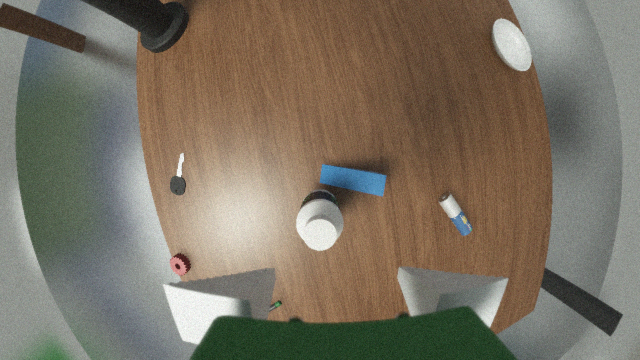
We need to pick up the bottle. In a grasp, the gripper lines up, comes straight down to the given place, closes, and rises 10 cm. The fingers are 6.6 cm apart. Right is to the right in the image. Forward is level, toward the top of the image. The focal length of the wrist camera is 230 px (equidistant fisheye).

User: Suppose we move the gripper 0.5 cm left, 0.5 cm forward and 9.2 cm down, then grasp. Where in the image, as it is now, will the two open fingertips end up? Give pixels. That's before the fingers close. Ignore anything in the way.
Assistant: [288, 218] and [361, 218]

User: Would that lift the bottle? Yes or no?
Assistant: Yes
